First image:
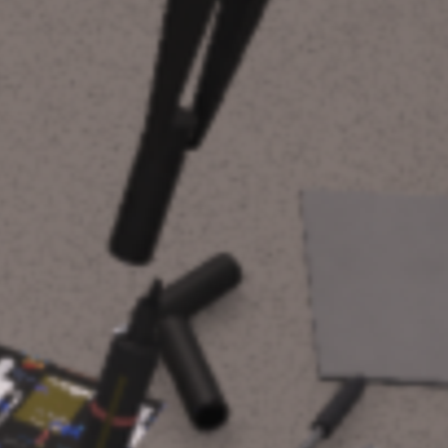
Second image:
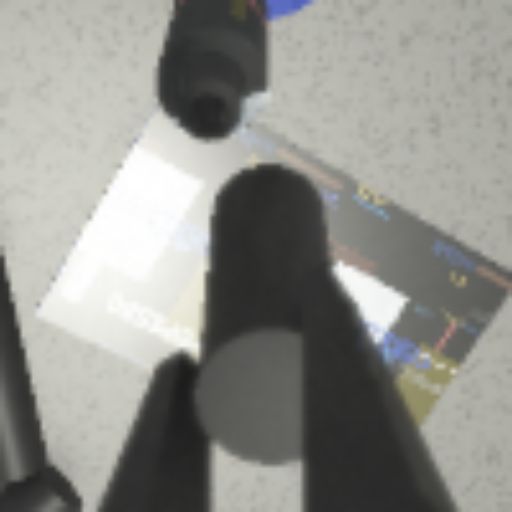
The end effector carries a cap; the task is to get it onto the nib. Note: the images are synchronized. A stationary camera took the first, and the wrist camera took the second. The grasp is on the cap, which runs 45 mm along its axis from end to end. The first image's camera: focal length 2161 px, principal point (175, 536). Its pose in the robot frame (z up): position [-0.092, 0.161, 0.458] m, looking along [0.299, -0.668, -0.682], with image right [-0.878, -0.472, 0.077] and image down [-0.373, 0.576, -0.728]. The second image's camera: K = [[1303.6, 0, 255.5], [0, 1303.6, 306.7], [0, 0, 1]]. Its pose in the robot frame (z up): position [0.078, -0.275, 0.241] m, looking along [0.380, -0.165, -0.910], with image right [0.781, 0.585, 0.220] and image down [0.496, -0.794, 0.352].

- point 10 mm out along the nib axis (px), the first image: (168, 250)
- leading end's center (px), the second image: (268, 217)
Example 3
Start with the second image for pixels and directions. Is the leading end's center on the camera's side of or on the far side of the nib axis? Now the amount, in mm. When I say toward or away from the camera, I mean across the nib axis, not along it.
far side, 10.1 mm
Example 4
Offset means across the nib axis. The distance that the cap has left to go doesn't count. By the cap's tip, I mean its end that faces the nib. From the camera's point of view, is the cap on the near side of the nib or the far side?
The far side.
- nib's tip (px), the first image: (158, 280)
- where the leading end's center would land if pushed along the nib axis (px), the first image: (128, 256)
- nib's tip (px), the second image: (207, 130)
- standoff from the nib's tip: 1.1 mm
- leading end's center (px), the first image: (129, 253)
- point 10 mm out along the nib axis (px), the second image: (204, 157)
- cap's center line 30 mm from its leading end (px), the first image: (158, 161)
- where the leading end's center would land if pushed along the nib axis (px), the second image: (268, 213)
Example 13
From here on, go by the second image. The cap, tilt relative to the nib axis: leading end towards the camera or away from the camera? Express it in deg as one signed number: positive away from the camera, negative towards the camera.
0.1
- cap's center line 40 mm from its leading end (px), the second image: (271, 373)
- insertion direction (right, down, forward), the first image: [-0.28, 0.77, 0.58]
